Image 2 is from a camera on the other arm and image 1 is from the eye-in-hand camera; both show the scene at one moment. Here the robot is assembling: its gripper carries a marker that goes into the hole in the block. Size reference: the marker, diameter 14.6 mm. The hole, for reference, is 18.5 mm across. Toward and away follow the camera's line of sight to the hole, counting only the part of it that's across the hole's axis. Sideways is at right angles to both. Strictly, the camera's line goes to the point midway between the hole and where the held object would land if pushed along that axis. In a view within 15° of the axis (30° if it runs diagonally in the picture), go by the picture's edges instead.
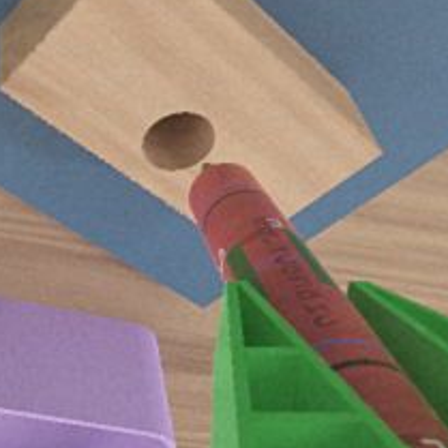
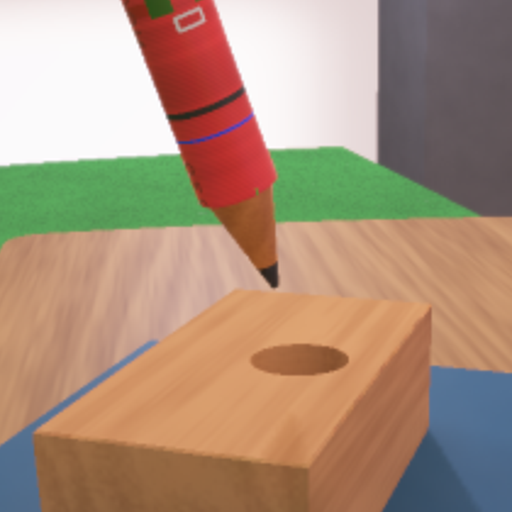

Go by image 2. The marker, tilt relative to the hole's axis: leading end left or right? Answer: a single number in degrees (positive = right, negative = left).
18

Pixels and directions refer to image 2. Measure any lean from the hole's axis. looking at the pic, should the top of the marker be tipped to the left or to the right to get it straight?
right

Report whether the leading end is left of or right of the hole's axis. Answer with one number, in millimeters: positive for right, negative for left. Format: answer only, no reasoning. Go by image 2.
-4

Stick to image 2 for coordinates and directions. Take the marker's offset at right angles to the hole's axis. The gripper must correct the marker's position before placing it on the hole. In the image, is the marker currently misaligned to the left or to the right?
To the left

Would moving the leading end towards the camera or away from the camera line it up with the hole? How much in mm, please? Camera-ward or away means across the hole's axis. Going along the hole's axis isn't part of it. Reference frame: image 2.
Towards, 2 mm

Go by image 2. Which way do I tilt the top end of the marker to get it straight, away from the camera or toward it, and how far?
Away from the camera, 10 degrees
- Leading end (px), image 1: [205, 165]
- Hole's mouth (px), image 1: [178, 142]
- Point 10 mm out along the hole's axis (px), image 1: [185, 167]
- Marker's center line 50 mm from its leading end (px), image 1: [258, 254]
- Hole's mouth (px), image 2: [299, 359]
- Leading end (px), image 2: [275, 286]
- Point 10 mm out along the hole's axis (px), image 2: [298, 307]
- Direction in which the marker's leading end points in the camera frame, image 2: [0.29, 0.81, 0.50]
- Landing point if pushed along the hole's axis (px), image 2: [276, 355]
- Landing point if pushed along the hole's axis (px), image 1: [195, 132]

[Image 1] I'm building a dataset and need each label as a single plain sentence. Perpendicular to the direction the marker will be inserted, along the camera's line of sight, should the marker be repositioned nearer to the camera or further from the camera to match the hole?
It should be repositioned further from the camera.
